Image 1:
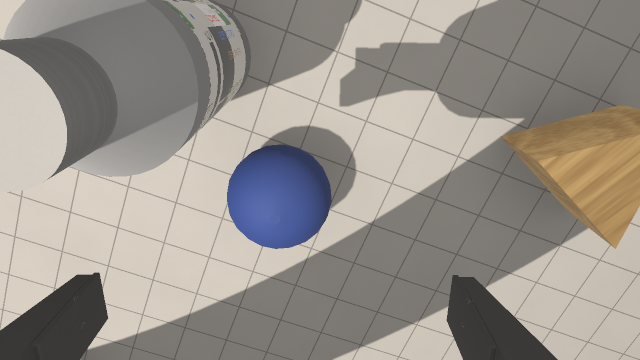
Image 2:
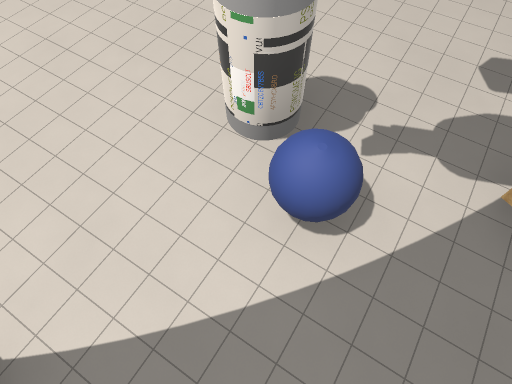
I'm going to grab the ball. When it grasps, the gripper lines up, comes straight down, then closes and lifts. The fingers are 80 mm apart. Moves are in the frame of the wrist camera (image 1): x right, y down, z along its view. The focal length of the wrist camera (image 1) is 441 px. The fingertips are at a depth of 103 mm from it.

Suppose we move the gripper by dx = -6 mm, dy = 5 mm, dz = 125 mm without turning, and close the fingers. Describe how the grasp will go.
It slips out as the fingers close.
